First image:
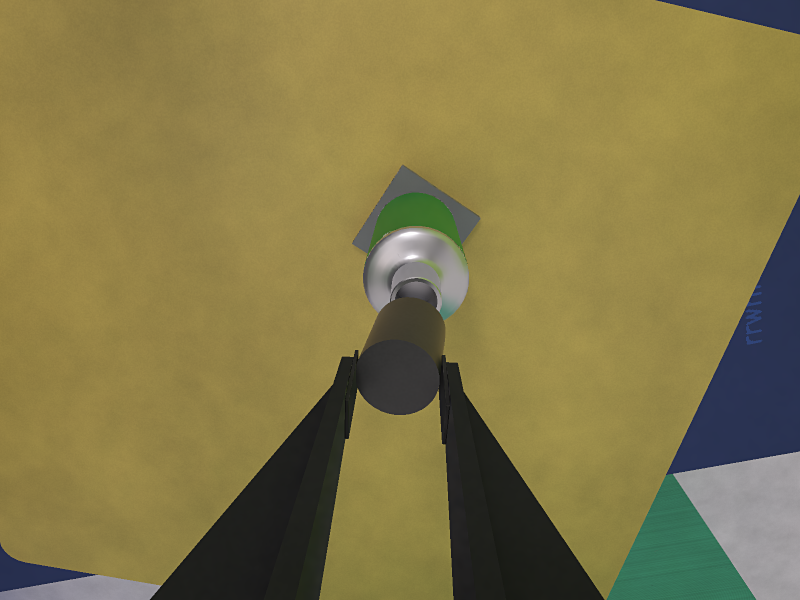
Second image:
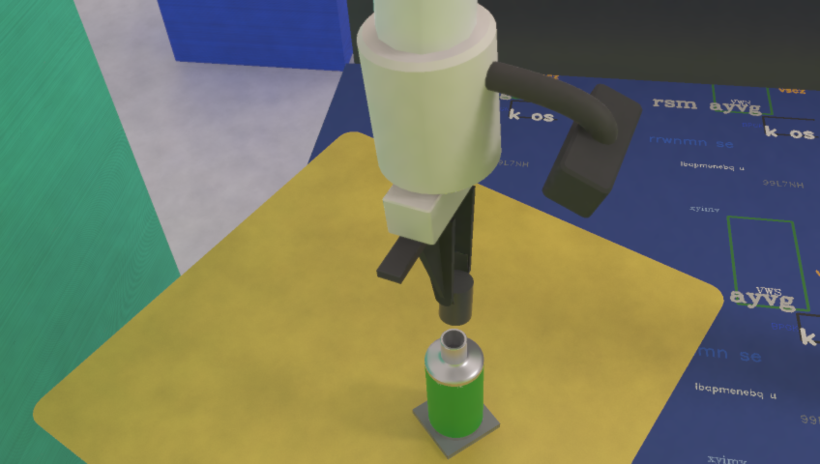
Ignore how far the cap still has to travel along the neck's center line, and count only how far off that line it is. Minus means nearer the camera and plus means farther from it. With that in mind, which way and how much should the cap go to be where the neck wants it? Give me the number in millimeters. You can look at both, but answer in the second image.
-1.4 mm

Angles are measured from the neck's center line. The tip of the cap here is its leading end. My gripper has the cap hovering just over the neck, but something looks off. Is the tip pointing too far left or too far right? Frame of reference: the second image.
Too far left.

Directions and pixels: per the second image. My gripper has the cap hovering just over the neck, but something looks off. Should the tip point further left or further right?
Further right.

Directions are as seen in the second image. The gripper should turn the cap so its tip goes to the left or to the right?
So the tip goes to the right.

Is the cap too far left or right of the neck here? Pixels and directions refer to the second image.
right

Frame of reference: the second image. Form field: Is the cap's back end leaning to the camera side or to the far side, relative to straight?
The back end leans 5° to the far side.

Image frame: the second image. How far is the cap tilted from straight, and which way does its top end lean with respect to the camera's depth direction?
5 degrees, top end away from the camera
